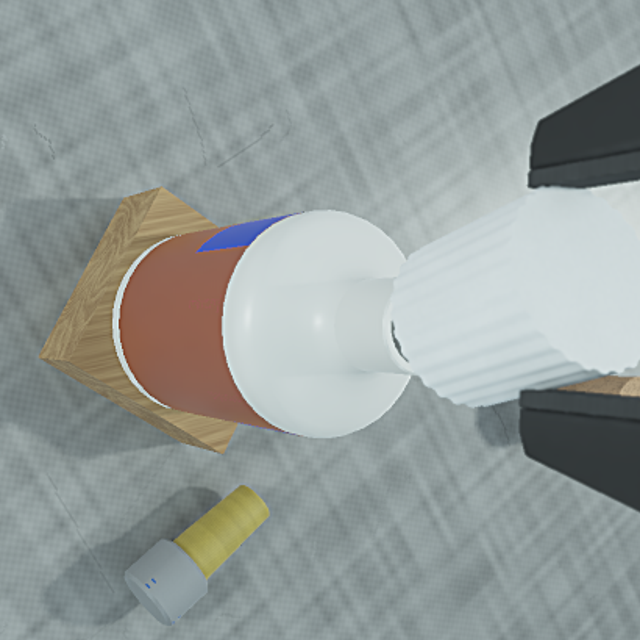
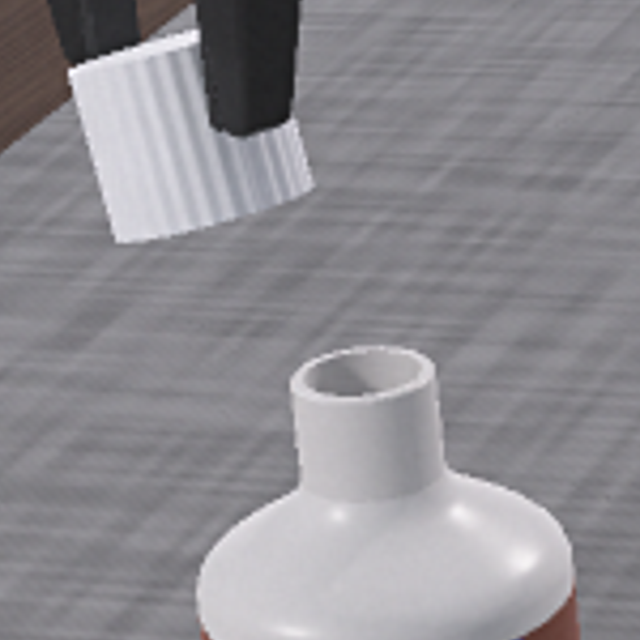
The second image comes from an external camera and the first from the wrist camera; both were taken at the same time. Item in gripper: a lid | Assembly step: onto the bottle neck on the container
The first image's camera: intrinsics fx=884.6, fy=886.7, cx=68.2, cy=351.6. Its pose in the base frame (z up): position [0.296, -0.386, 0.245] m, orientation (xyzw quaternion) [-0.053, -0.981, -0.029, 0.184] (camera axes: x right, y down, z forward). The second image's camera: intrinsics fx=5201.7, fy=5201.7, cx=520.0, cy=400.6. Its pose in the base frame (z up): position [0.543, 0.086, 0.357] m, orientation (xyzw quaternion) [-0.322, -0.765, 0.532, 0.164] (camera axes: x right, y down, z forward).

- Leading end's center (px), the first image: (460,323)
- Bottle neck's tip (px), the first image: (423,325)
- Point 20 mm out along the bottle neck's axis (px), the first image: (519,327)
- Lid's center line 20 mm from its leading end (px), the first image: (583,277)
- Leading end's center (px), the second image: (214,213)
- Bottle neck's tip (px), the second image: (362,373)
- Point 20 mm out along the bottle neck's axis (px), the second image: (345,218)
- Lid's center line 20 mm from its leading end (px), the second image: (168,49)
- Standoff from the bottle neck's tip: 25.6 mm
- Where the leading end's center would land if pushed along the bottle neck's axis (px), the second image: (239,414)
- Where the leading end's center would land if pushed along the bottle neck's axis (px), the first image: (342,322)
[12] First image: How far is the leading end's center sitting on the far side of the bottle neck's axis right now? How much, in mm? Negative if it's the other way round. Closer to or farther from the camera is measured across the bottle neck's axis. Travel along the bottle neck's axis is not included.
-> -17.5
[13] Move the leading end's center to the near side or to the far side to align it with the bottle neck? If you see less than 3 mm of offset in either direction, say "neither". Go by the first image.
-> Far side
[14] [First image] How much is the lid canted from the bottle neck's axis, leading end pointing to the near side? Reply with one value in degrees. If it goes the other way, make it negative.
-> -1
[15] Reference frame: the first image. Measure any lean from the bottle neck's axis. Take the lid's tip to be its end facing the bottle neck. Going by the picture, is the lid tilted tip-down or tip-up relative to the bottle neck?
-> tip-down
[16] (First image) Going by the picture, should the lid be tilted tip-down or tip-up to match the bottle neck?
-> tip-up
